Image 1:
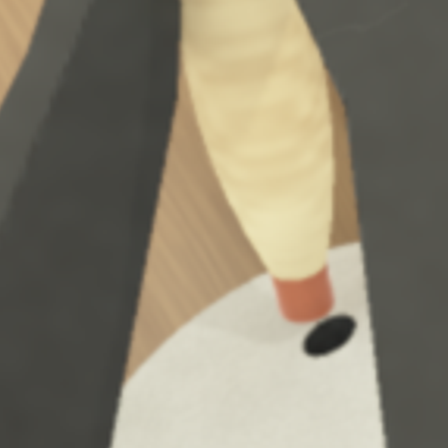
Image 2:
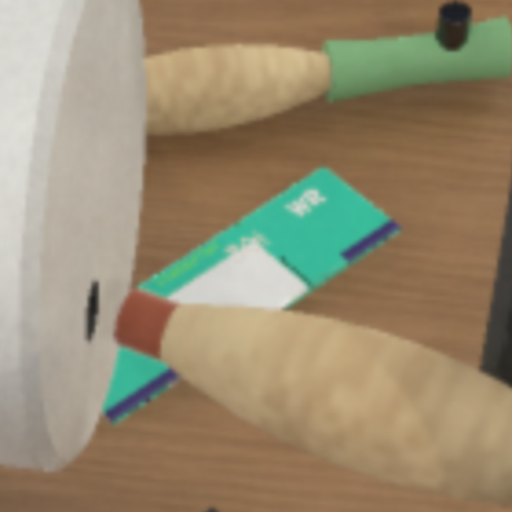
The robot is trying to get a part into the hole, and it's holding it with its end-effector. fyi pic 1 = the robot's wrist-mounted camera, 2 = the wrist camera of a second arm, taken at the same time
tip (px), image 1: [307, 306]
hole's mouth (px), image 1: [329, 335]
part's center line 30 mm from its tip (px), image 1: [251, 56]
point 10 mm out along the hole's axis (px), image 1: [288, 262]
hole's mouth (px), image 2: [92, 310]
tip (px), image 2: [126, 316]
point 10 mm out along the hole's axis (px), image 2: [185, 321]
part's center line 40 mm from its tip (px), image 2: [488, 444]
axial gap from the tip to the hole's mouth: 3.5 mm
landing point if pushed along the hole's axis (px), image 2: [94, 313]
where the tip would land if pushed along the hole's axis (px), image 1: [321, 331]

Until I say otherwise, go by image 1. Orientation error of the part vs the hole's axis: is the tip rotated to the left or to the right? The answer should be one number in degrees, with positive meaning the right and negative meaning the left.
-15

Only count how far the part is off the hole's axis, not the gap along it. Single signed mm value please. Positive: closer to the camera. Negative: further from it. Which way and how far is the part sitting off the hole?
-1.5

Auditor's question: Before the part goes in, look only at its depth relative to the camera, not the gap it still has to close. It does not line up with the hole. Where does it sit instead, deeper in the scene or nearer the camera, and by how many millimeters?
Deeper in the scene, 1.5 mm
